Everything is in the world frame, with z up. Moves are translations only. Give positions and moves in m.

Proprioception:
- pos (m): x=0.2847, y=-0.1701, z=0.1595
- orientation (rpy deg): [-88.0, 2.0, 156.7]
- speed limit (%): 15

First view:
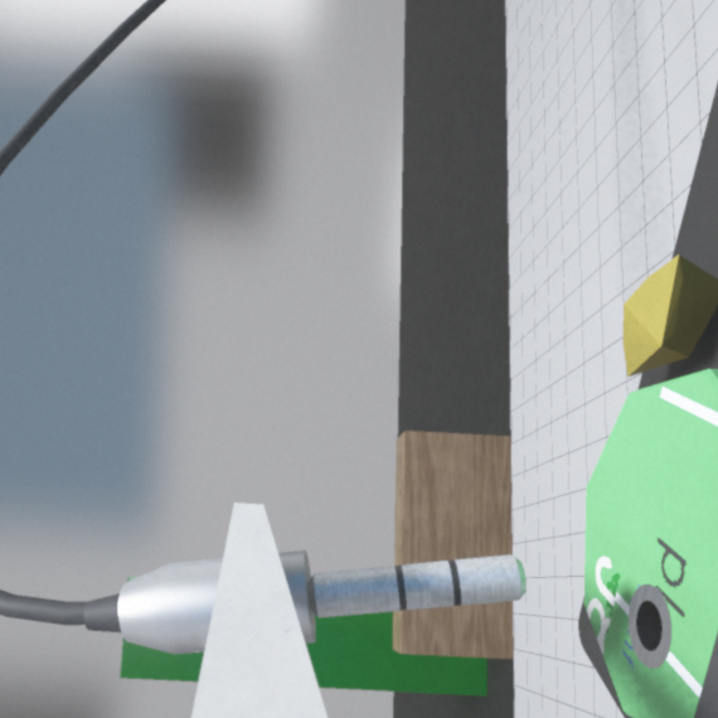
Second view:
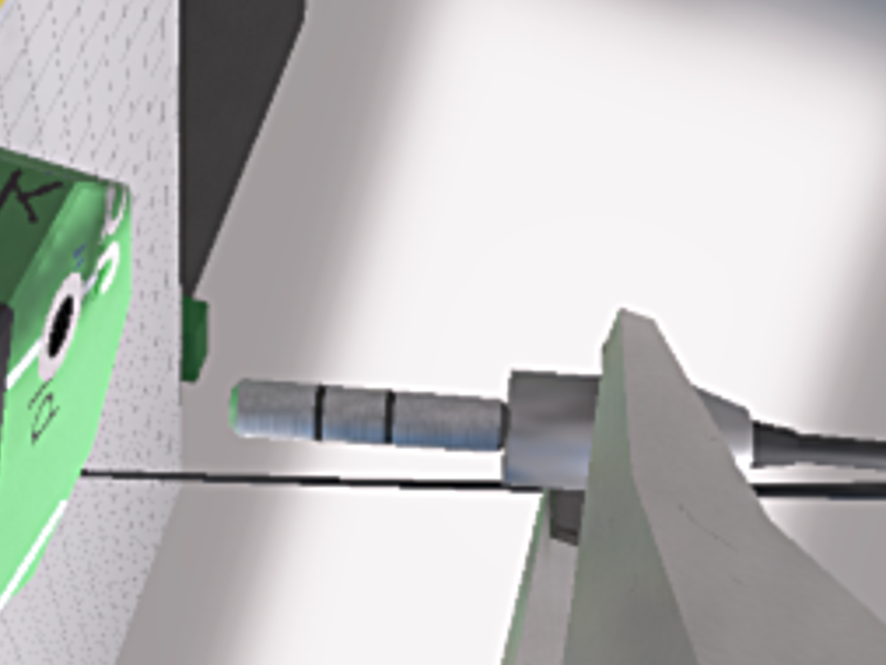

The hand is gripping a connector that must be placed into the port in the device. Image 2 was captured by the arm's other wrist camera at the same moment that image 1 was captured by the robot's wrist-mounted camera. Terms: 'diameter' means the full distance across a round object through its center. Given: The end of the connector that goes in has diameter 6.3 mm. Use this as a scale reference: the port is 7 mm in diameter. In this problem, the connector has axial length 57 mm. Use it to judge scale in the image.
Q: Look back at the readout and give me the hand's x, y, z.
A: x=0.2847, y=-0.1701, z=0.1595

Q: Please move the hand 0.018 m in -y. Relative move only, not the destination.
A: x=0.0000, y=-0.0180, z=0.0000
